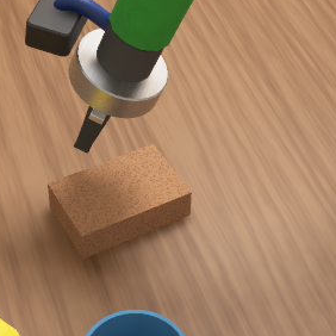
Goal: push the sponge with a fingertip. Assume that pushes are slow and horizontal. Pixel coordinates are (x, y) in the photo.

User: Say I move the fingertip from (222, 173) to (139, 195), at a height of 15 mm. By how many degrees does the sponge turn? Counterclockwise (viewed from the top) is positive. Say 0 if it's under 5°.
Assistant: 0
